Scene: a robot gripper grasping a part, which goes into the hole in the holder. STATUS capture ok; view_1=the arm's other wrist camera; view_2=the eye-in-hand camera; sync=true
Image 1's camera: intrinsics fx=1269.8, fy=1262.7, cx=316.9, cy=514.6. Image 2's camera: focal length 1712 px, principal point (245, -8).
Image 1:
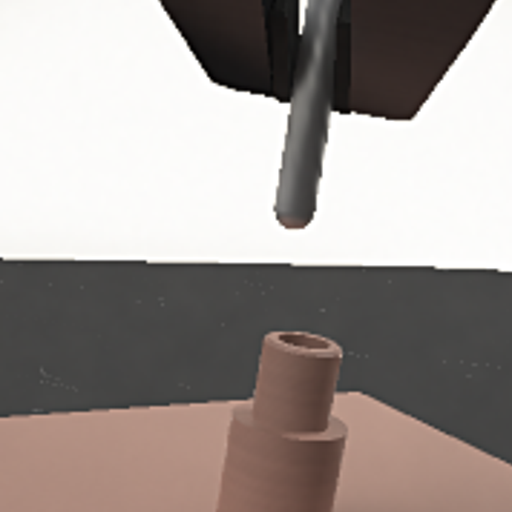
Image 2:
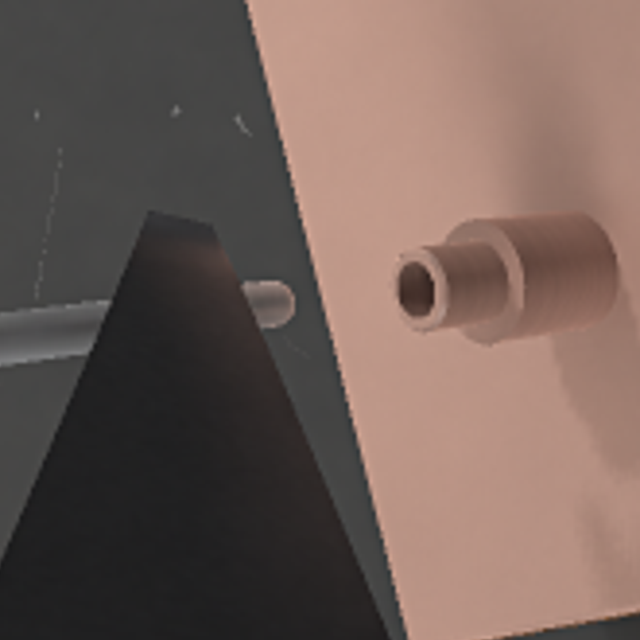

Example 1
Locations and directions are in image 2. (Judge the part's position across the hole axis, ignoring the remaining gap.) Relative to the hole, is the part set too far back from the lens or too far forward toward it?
Too far back from the lens, 6.9 mm.
